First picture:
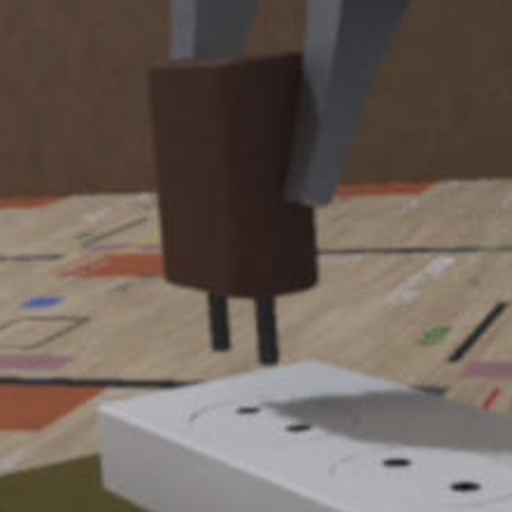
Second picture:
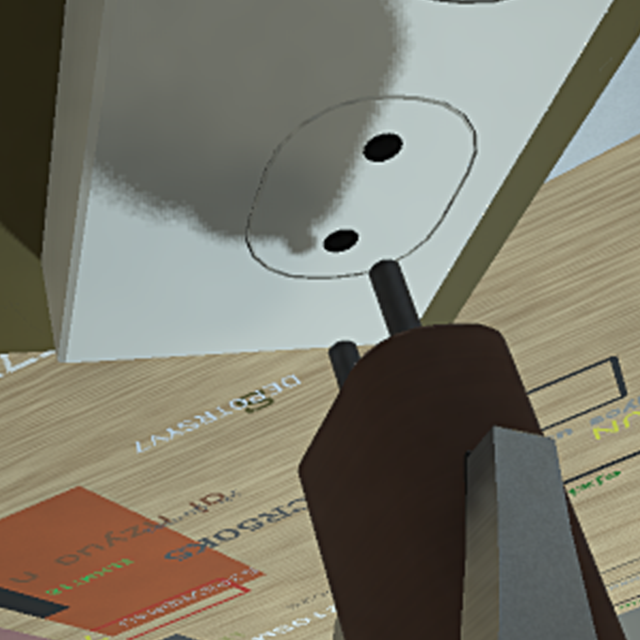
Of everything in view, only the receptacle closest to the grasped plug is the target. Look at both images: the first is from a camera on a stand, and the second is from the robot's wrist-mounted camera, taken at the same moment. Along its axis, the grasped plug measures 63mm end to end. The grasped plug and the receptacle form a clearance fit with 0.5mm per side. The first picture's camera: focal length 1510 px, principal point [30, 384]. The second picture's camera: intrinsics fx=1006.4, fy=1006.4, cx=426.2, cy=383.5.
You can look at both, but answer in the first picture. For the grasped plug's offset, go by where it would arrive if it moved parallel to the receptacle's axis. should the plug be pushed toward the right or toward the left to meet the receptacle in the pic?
toward the right
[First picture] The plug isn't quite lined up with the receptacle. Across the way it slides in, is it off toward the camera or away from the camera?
away
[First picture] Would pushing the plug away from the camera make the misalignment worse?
Yes
